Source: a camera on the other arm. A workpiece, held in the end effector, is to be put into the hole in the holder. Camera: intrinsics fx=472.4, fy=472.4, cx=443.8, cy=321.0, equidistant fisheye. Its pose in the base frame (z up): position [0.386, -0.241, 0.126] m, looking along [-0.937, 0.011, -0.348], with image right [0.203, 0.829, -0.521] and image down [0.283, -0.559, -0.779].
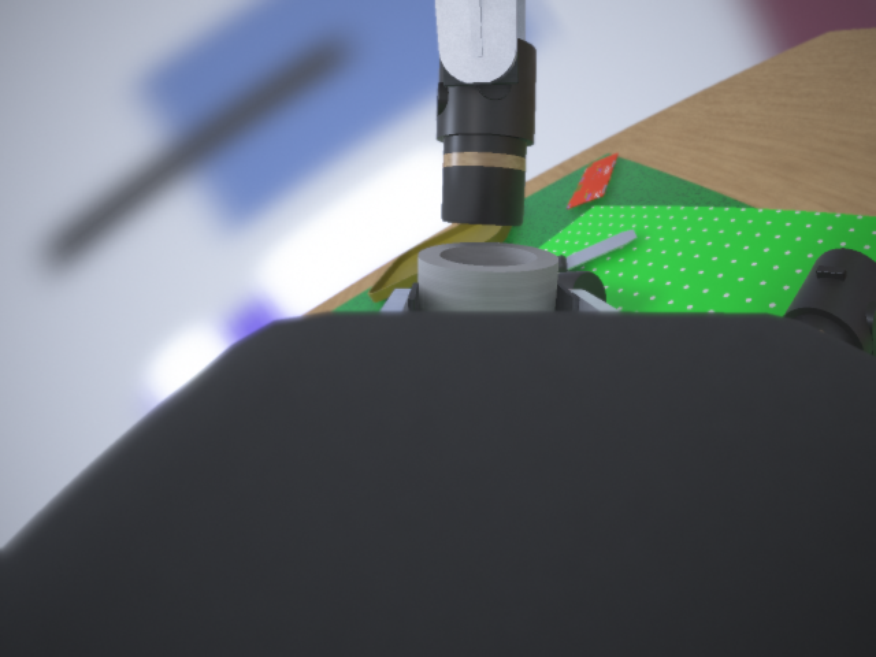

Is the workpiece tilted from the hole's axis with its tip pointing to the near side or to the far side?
near side
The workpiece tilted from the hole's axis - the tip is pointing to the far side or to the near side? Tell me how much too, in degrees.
7 degrees to the near side
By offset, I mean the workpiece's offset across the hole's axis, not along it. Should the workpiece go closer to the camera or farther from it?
Closer
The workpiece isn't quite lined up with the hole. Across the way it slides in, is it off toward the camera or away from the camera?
away
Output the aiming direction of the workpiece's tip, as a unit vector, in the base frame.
[0.05, -0.57, -0.82]
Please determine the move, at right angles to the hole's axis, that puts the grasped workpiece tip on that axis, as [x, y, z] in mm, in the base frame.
[17.6, -2.9, 0.6]
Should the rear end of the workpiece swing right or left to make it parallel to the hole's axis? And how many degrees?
1 degree left
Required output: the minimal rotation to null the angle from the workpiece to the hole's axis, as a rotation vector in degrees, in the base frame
[3, 5, -3]
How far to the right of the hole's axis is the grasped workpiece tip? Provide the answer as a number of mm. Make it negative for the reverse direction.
-2
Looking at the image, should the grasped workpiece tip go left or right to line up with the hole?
right
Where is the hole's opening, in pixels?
x=488, y=254
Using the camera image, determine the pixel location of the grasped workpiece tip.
x=481, y=223
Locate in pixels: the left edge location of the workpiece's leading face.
x=442, y=222
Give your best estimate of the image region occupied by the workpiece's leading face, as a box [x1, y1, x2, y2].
[442, 221, 521, 226]
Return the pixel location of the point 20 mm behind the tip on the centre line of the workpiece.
x=484, y=166
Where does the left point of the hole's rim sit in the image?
x=439, y=253
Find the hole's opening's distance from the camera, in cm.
14.7 cm
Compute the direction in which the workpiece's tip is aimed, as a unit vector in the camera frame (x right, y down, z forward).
[-0.04, 0.97, 0.23]
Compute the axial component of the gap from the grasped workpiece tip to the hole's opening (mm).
7
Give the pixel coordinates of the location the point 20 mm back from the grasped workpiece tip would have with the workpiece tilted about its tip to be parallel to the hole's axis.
x=482, y=165
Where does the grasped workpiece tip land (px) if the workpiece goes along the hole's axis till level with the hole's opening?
x=481, y=244
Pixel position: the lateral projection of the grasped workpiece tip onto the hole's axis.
x=489, y=232
